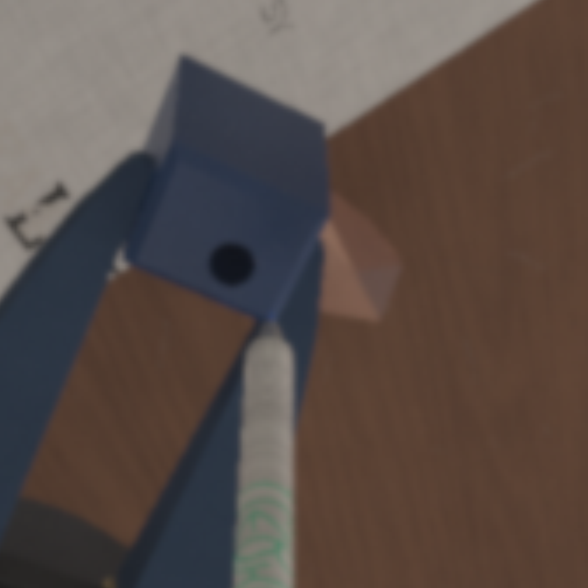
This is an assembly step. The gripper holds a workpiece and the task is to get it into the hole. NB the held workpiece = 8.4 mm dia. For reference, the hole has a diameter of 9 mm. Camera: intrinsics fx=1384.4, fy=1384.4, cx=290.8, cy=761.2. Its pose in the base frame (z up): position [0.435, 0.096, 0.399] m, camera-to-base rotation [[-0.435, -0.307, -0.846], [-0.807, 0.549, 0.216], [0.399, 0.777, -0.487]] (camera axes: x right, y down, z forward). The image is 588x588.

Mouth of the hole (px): (231, 264)
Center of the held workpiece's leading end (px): (270, 315)
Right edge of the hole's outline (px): (255, 265)
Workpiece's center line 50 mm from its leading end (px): (266, 455)
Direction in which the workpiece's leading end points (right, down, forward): [0.00, -0.69, 0.72]
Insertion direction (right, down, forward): [-0.01, -0.73, 0.68]
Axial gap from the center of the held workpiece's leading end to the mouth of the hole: 11.2 mm
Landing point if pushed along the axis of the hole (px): (270, 286)
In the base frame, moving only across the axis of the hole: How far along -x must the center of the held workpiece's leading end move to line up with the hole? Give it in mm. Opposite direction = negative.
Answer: -7.0
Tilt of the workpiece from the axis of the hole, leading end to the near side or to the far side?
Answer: Far side
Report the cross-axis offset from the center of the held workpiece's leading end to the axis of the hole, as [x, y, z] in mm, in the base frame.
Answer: [7.0, 3.6, -3.6]
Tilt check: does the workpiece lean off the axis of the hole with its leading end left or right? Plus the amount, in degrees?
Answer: Right, 1 degree
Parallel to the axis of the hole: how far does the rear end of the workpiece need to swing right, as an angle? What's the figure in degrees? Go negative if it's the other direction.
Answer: +1
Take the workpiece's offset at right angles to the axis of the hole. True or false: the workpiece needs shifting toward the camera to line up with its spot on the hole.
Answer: True
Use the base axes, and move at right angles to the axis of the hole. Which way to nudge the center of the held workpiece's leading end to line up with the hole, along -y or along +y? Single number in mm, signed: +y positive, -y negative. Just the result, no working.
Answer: +3.6
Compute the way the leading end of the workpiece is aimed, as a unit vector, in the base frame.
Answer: [-0.40, -0.23, -0.89]
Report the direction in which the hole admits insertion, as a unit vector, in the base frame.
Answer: [-0.35, -0.24, -0.91]
